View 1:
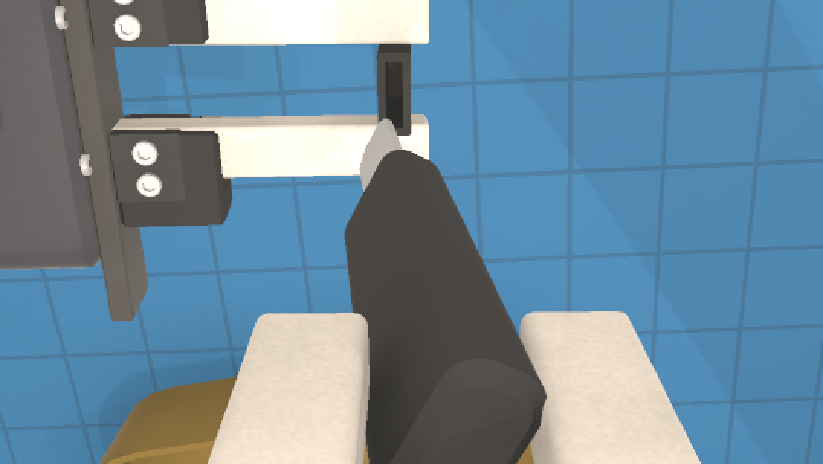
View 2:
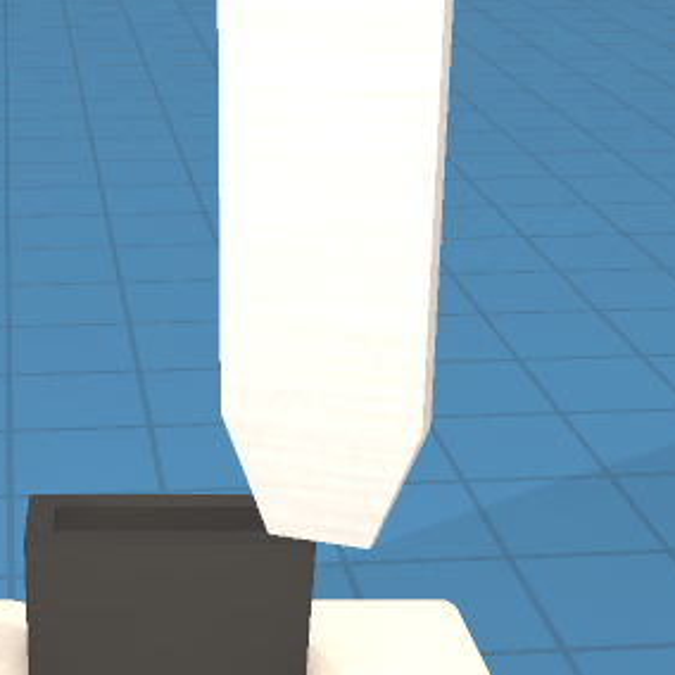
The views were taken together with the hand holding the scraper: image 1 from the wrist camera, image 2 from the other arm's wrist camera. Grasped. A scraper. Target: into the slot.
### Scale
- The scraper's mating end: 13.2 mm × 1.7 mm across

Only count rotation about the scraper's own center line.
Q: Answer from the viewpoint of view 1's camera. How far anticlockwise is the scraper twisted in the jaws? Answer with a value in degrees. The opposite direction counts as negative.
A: -28
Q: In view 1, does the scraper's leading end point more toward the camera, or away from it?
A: Away
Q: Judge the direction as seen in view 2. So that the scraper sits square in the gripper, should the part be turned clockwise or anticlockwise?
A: Anticlockwise
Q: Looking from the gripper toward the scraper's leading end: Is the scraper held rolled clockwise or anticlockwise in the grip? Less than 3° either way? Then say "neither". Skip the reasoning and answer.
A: Clockwise
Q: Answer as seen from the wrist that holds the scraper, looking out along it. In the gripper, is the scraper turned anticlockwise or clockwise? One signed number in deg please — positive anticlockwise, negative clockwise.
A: -28
